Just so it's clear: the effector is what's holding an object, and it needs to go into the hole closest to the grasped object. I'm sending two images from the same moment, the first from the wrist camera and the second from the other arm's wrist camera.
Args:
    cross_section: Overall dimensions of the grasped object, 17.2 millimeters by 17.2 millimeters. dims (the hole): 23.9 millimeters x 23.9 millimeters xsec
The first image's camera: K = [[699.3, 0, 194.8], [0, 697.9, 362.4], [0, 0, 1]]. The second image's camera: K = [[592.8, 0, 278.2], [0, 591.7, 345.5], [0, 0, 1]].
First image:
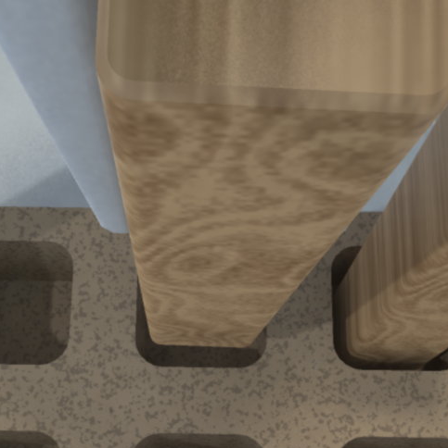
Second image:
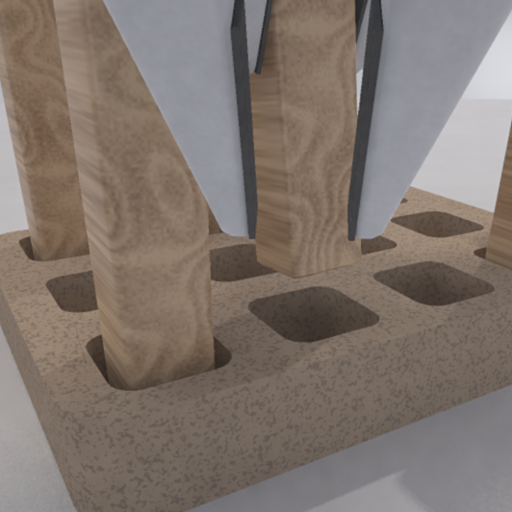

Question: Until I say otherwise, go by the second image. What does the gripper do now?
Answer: Swing the object's rear end 5.7° right and 4.4° closer to the camera, pivoting on its tip. Then guide it straight in.
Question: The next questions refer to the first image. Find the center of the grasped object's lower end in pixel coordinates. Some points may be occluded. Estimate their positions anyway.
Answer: (203, 295)
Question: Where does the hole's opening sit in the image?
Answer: (201, 304)
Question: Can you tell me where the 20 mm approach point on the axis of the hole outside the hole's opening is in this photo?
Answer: (202, 264)
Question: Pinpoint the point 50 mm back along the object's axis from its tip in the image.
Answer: (226, 189)
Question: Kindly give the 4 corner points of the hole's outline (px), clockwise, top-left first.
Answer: (138, 242), (266, 244), (267, 368), (134, 366)
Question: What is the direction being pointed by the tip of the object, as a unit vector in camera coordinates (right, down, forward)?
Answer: [-0.03, 0.11, 0.99]
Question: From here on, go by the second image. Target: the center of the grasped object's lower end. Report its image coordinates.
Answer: (308, 263)
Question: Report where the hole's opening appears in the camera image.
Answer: (312, 311)
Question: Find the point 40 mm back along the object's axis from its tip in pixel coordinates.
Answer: (295, 56)
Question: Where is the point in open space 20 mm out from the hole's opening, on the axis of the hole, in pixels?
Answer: (316, 223)
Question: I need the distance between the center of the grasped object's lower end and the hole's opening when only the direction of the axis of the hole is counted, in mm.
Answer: 10.8 mm
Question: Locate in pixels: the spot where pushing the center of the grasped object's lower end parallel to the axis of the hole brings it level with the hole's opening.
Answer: (306, 308)
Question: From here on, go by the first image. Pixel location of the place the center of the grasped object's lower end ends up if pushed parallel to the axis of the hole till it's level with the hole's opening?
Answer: (202, 314)
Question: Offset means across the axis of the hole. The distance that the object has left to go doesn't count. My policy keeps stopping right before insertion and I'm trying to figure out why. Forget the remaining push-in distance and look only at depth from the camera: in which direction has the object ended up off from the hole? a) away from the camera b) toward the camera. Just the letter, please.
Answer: b
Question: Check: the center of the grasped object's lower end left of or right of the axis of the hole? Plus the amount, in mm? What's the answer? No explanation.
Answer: right, 0.2 mm
